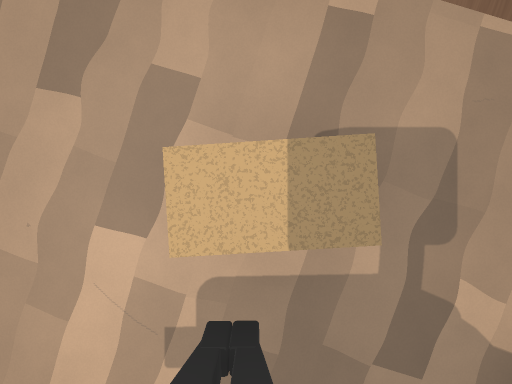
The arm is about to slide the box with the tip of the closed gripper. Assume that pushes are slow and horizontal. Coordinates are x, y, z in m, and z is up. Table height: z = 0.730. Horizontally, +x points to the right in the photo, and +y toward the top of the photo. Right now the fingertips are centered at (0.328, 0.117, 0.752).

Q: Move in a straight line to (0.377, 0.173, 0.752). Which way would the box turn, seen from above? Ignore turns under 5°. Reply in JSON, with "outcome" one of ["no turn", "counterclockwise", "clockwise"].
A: {"outcome": "counterclockwise"}

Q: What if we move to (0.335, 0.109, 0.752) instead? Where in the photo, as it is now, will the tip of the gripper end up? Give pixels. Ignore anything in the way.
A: (251, 353)
